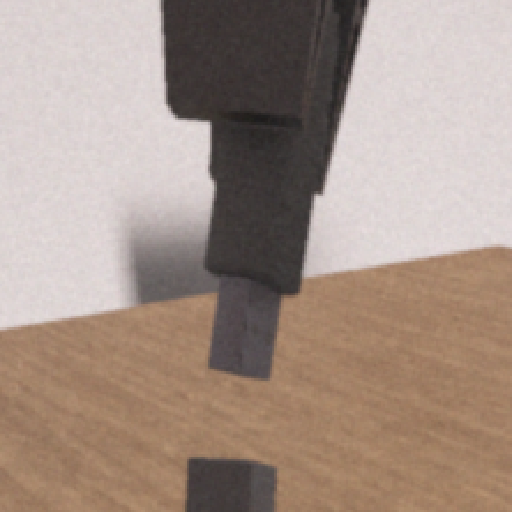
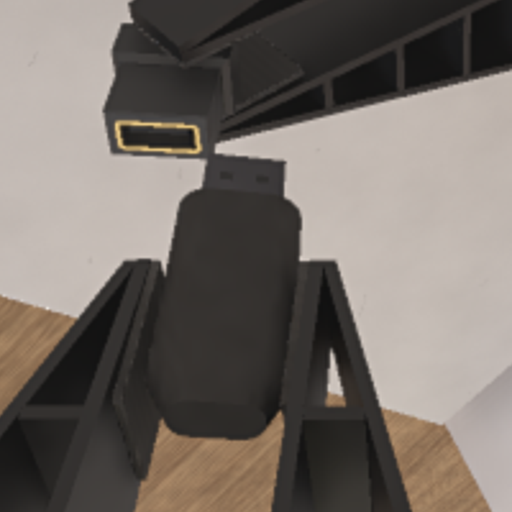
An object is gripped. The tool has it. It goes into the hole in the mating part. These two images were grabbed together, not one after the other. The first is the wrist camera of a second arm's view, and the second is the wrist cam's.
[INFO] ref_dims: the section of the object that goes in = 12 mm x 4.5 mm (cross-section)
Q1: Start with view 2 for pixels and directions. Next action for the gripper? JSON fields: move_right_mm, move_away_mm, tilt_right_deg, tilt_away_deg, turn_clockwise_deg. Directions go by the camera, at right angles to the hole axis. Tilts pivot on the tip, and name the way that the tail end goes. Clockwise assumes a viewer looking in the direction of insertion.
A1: {"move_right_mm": -14.4, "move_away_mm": 8.1, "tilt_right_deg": -2, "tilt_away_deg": 7, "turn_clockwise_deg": -6}
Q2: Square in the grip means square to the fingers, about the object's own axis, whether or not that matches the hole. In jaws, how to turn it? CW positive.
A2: -10°
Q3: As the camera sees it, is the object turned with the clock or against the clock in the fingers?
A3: with
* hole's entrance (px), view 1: (235, 461)
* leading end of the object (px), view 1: (239, 375)
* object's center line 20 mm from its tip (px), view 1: (262, 222)
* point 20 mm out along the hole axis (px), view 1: (242, 327)
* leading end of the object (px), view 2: (246, 167)
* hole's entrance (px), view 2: (158, 137)
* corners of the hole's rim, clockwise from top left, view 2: (118, 123), (194, 128), (197, 150), (122, 146)
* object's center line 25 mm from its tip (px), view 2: (233, 273)
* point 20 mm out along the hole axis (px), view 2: (132, 222)
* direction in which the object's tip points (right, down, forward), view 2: [-0.07, -0.63, 0.77]
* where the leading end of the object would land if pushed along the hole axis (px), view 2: (255, 123)
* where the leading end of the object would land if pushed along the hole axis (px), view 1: (235, 455)
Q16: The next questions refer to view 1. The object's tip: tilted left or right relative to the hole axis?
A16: left
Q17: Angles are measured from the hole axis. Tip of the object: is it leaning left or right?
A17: Left.
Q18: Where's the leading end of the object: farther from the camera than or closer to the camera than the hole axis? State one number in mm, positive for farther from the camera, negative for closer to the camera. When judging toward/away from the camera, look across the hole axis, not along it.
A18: -17
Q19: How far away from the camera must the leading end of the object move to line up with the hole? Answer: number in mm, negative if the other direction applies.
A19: +17
